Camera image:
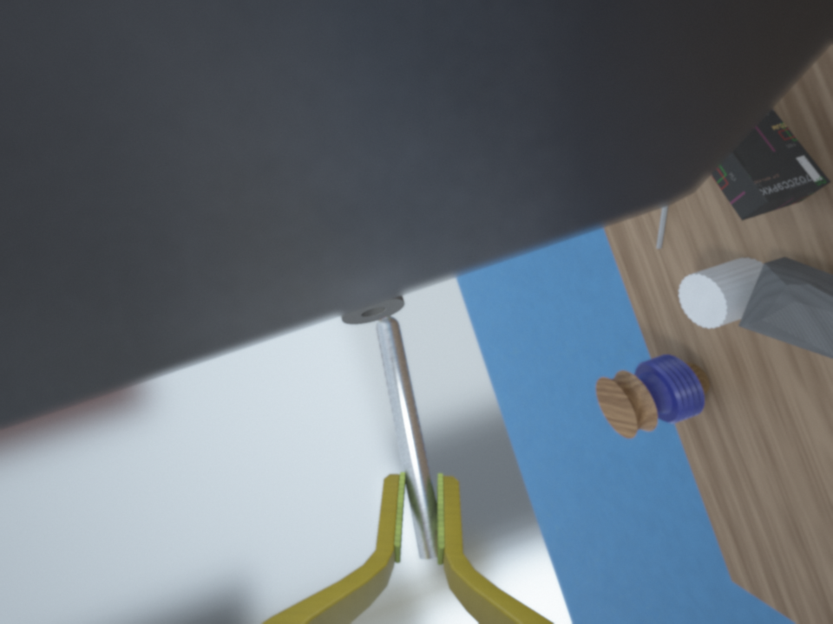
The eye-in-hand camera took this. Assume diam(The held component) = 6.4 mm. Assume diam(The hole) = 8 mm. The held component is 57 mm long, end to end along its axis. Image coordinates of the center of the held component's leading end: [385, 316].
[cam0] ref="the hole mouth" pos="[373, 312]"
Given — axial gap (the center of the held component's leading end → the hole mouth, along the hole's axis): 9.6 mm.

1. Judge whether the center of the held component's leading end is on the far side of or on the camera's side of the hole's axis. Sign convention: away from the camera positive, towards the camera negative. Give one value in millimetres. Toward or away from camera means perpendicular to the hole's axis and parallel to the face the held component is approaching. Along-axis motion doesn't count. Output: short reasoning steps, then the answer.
Tip at [385, 316], hole at [373, 312]
Gap along the axis ≈ 9.6 mm
Pushed straight in, it lands at [376, 284]
Its miss has a component of 26.1 px towards the camera
Scale that way ≈ 1.08 px/mm
Offset = 26.1 / 1.08 = 24.2 mm
Answer: -24.2
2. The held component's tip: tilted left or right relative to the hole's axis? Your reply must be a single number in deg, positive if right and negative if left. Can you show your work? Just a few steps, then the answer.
Tip at [385, 316]
50 mm back along its center line: [426, 519]
If it were straight, that would be at [443, 513]
The difference has a component of 18.2 px left
At about 4.32 px/mm, that's 18.2 / 4.32 = 4.2 mm
Its back end leans asin(4.2 / 50) = 5° that way, so its tip points right
Answer: +5
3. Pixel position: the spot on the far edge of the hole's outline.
[374, 315]
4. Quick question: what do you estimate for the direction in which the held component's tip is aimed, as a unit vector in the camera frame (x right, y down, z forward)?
[-0.21, -0.94, 0.28]
